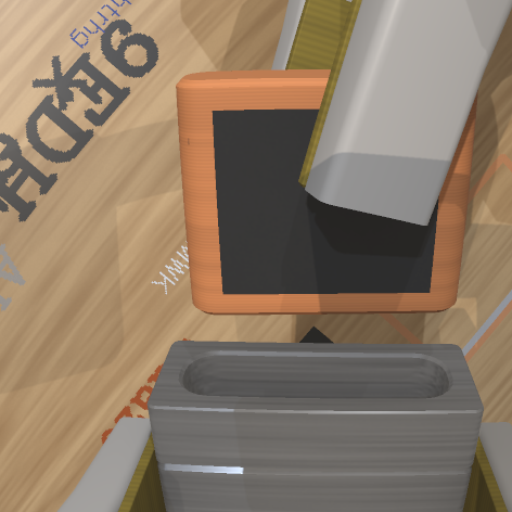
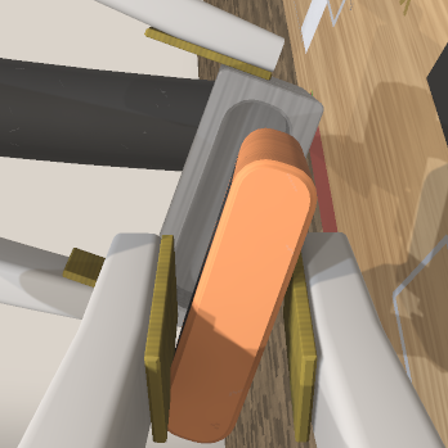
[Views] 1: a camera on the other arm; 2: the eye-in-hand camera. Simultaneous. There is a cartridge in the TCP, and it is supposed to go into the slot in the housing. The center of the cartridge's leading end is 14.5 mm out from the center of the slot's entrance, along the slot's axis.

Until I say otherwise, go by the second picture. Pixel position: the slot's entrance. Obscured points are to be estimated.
[226, 212]
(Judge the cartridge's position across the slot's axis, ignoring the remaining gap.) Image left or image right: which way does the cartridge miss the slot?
Image right
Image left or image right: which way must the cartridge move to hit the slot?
Image left
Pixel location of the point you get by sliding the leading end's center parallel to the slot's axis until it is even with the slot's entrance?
[241, 224]
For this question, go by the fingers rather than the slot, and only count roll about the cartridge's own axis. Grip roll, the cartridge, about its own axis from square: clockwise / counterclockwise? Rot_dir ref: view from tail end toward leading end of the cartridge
Clockwise
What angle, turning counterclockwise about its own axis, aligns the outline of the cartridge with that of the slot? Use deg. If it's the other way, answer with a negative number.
-2
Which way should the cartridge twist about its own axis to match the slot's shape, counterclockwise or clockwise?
Clockwise
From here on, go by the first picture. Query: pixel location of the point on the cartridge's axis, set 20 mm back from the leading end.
[326, 203]
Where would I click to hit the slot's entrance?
[315, 373]
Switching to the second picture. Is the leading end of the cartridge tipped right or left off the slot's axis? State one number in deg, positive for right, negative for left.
3
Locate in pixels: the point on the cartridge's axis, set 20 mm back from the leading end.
[238, 270]
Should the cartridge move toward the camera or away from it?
toward
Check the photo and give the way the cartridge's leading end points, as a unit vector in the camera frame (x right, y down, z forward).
[0.05, -0.05, 1.00]
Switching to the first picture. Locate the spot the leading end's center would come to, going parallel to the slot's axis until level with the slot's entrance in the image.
[323, 362]
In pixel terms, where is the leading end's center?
[325, 299]
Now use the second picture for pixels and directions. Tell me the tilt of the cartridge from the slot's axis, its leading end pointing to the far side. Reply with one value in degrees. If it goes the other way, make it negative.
1
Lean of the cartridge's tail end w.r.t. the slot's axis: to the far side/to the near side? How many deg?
1° to the near side
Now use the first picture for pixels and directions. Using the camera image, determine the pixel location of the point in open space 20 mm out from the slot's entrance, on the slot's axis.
[317, 283]
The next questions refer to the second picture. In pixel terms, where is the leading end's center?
[242, 242]
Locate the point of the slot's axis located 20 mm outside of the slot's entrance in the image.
[226, 236]
